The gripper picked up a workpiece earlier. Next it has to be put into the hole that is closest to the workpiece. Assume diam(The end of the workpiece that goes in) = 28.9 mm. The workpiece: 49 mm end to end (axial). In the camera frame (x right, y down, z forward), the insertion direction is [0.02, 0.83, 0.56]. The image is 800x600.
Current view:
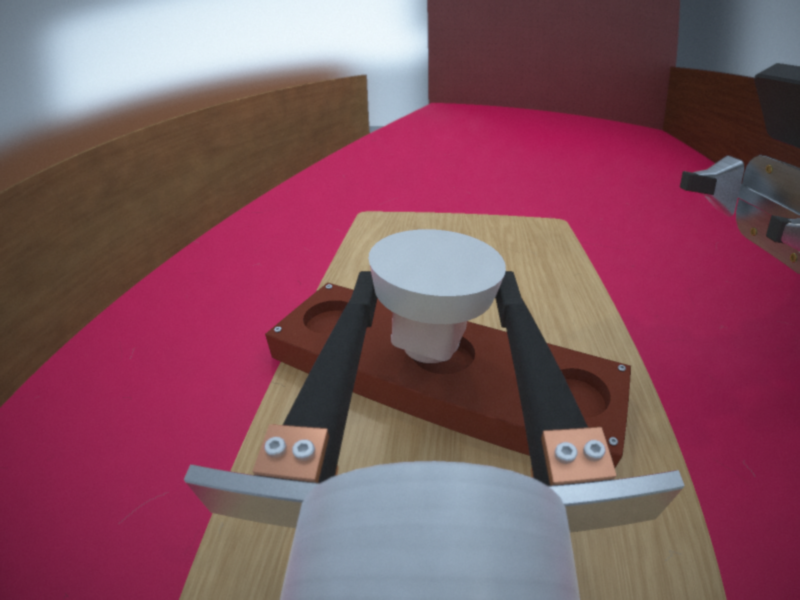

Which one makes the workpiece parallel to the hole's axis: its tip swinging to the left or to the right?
Right
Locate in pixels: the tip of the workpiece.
(428, 345)
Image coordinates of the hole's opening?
(443, 351)
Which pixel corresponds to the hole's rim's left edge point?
(411, 350)
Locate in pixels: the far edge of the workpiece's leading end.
(429, 330)
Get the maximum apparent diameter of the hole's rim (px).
64 px
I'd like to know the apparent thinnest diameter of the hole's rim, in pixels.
42 px
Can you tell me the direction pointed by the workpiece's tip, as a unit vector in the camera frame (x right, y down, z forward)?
[-0.05, 0.83, 0.56]
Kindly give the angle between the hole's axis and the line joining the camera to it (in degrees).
49°
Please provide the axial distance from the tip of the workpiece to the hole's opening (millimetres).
3.8 mm
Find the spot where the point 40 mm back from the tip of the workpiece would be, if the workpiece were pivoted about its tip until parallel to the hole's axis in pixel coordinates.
(429, 275)
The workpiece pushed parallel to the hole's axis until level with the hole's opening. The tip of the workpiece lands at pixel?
(428, 351)
